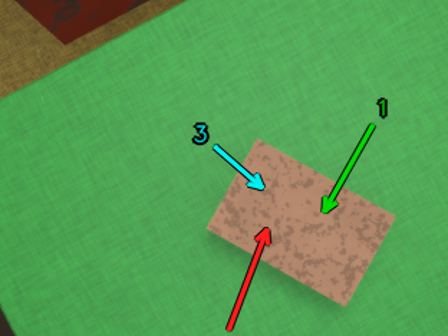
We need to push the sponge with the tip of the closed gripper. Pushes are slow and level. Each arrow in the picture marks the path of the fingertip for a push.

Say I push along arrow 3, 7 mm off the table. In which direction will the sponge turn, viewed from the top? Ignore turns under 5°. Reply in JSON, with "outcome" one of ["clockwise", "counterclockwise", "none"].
{"outcome": "none"}
